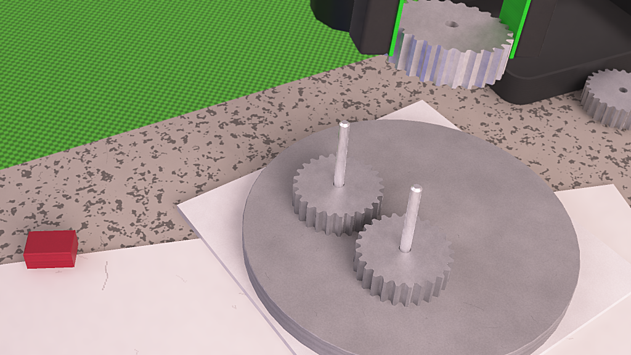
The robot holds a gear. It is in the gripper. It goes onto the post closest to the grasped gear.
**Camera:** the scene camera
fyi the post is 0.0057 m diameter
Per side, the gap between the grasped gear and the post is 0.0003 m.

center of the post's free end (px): [416, 186]
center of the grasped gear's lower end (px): [442, 58]
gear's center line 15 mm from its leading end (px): [450, 26]
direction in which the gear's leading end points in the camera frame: [-0.13, 0.81, 0.57]
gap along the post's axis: 74 mm
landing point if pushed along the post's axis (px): [418, 184]

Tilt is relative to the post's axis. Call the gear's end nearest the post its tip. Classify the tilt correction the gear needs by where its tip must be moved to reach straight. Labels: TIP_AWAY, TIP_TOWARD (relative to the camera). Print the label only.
TIP_AWAY

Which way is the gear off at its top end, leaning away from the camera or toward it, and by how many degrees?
Away from the camera, 9°

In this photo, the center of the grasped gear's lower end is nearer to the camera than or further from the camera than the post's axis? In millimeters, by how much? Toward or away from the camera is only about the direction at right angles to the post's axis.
further, 1 mm

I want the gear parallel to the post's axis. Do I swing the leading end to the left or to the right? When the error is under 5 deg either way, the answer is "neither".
neither

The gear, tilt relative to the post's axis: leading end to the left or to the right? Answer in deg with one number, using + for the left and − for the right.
+3

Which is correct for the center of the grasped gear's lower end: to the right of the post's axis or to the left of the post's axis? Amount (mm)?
0 mm
